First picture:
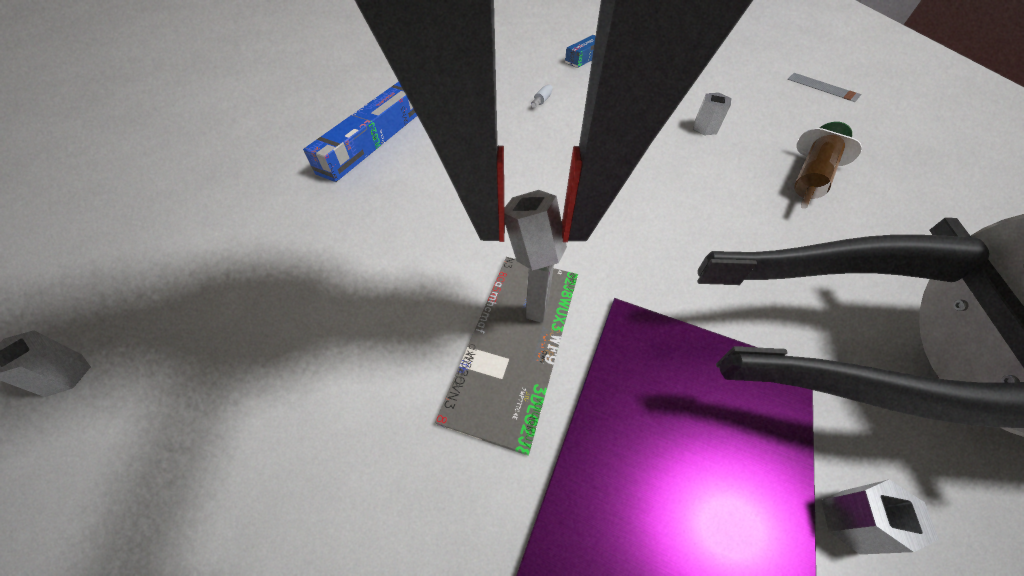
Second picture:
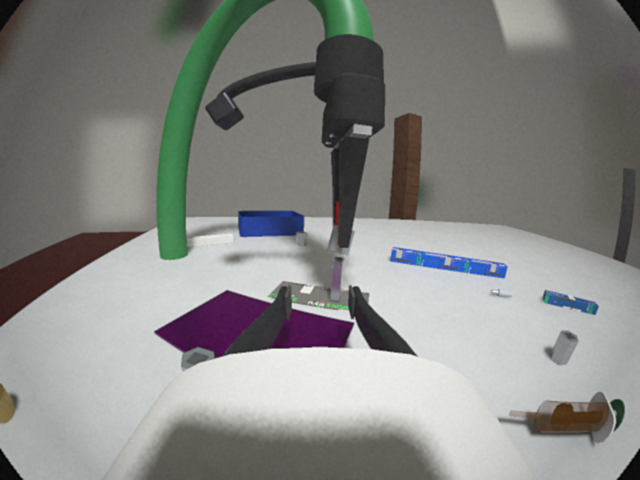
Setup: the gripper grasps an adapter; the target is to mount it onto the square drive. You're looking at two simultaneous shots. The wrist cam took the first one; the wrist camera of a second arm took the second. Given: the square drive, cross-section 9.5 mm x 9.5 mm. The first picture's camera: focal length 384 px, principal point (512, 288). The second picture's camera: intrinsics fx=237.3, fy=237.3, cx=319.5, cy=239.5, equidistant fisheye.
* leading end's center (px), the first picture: (541, 254)
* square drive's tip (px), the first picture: (542, 258)
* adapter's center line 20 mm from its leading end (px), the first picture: (530, 212)
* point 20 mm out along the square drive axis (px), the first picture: (545, 224)
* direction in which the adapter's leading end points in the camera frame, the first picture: [0.25, 0.75, 0.61]
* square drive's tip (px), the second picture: (338, 257)
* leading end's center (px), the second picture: (337, 252)
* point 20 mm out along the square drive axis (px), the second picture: (340, 236)
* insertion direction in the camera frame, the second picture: [-0.05, 0.97, 0.23]
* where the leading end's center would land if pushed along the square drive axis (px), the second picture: (336, 257)
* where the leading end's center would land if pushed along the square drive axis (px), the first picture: (540, 262)

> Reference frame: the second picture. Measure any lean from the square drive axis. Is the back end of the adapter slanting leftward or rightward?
It slants rightward.

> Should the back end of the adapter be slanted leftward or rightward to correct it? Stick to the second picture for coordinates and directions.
It should be slanted leftward.

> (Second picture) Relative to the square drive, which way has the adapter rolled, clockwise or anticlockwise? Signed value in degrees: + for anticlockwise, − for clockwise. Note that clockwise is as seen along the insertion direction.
-5

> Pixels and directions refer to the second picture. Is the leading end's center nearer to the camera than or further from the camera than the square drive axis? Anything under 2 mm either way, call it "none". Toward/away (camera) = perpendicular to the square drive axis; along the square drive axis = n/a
none

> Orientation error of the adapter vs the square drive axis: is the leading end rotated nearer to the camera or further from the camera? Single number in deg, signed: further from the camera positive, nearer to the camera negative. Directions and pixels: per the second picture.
-18

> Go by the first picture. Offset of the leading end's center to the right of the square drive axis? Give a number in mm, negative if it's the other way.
-0.4
